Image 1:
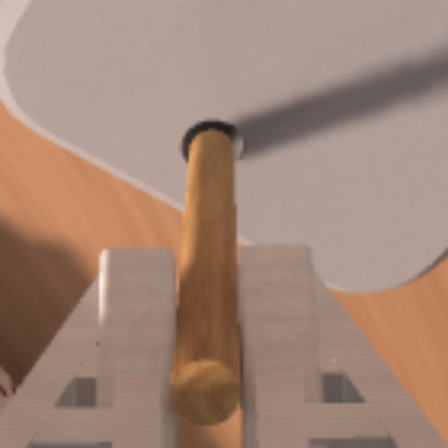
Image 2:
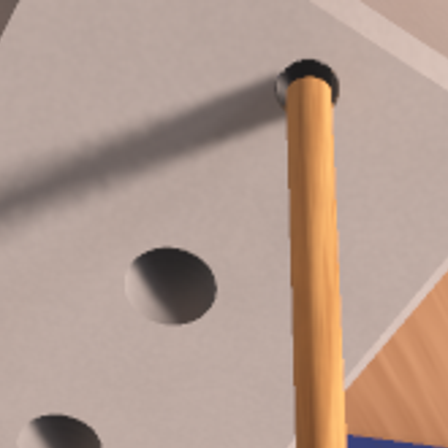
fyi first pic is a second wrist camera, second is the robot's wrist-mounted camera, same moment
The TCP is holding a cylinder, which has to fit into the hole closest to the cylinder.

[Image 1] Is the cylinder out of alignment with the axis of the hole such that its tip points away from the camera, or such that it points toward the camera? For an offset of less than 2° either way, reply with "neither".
away
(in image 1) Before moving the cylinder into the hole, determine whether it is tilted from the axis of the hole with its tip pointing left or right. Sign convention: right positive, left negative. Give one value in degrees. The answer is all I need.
1
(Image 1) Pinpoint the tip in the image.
(212,152)
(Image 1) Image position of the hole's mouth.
(213,146)
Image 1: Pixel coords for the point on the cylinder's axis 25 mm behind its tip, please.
(210,225)
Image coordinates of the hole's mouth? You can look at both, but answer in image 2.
(307,89)
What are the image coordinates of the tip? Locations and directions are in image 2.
(308,94)
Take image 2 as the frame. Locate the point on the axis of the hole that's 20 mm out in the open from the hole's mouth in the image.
(308,210)
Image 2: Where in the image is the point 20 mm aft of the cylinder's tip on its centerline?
(315,279)
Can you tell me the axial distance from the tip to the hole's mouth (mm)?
0.8 mm
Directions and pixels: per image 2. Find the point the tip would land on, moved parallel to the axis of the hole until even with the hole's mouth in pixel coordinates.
(308,89)
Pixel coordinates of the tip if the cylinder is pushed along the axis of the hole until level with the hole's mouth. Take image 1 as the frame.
(212,147)
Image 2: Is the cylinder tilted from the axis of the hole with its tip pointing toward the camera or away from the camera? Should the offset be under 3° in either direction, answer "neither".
toward
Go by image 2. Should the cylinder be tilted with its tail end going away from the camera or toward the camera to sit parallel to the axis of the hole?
toward
